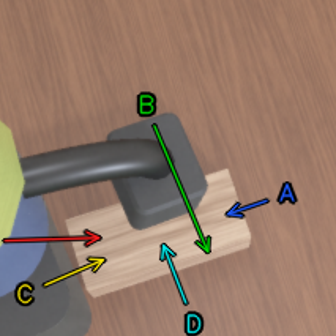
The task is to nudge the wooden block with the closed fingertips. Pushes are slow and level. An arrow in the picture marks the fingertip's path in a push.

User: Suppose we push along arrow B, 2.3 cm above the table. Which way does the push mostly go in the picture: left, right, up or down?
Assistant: down

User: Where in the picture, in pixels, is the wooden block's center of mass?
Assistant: (159, 234)

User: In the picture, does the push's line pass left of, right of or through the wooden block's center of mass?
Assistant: Right of it

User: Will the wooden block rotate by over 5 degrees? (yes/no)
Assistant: yes
